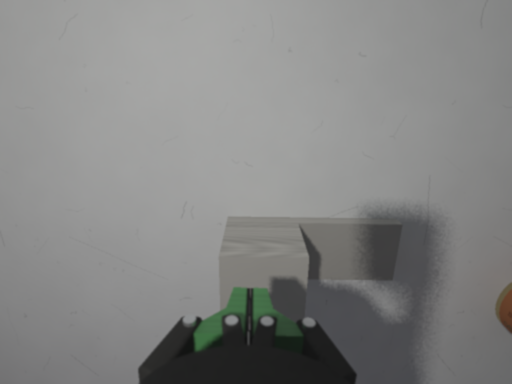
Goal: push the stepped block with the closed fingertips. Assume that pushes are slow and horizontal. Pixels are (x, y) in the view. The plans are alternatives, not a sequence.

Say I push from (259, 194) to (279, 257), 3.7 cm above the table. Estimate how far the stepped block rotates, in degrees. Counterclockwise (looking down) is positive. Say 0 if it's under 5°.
0

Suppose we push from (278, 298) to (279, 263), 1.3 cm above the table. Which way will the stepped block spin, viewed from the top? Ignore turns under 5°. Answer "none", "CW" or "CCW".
none

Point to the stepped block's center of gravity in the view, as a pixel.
(281, 261)

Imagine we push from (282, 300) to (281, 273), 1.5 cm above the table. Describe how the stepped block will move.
It slides along with almost no turn.

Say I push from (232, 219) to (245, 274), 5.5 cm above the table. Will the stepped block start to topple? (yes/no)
no

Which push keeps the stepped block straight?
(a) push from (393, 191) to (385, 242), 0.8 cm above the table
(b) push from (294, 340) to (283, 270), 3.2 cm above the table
(b)
